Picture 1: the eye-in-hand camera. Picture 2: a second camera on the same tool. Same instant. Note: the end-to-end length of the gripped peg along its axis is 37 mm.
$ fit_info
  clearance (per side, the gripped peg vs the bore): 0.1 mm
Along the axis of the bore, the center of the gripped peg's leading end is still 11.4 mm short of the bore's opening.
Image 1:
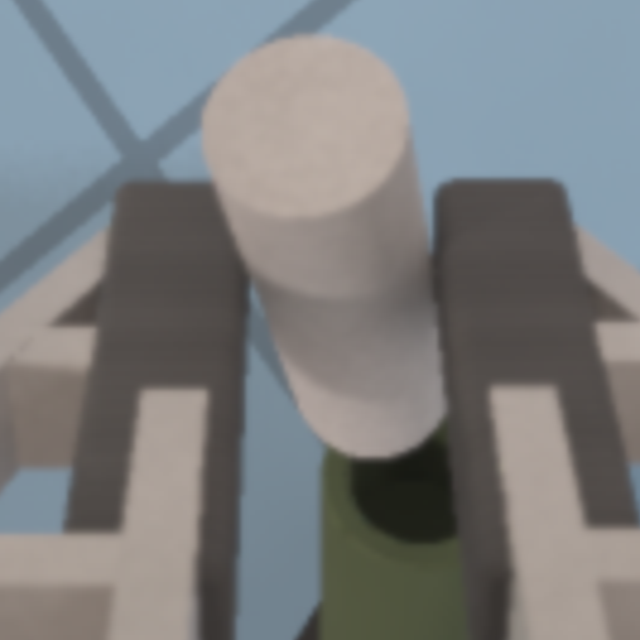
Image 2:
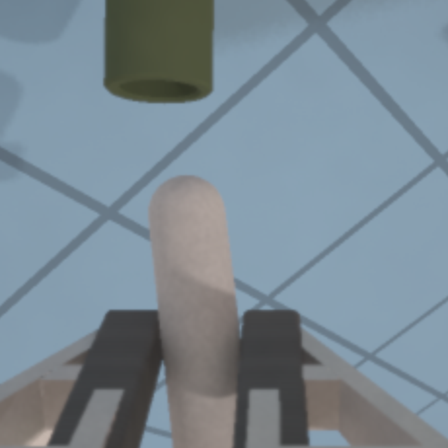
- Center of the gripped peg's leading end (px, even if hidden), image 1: (380,406)
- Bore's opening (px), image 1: (421,474)
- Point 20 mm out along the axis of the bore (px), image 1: (437,336)
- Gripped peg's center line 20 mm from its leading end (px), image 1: (344,274)
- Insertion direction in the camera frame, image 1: [-0.01, 0.52, 0.85]
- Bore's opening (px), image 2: (159,91)
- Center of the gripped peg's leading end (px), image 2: (182,176)
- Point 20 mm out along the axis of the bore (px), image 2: (157,243)
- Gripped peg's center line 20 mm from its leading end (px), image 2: (200,331)
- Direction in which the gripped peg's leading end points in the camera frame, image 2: [-0.13, -0.98, 0.16]
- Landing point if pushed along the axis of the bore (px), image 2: (183,90)
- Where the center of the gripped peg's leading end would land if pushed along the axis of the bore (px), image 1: (375,479)

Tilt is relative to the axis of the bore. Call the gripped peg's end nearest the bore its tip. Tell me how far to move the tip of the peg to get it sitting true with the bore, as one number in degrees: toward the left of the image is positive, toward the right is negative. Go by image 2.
-7°

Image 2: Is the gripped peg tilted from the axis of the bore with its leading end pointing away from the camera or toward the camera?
Away

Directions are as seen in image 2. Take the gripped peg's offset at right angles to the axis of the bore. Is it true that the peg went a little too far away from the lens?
No

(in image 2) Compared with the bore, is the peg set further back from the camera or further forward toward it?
Further forward

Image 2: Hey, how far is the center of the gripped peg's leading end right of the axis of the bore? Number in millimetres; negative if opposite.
3

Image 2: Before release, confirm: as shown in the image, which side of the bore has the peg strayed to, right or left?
Right

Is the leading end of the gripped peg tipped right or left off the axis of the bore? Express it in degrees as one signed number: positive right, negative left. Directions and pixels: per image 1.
7
